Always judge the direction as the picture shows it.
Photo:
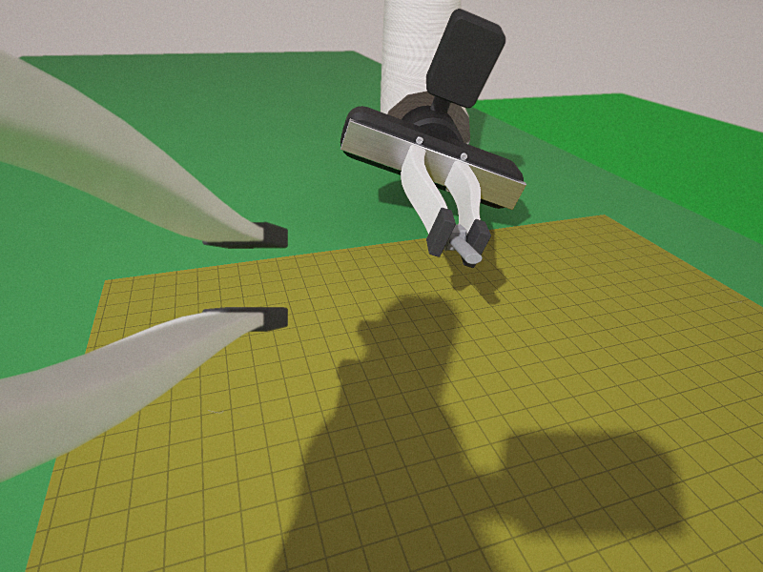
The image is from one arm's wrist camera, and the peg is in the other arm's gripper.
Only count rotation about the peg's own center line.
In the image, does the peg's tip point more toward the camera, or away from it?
toward
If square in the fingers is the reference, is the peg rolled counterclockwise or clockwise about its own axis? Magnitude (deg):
counterclockwise, 19°
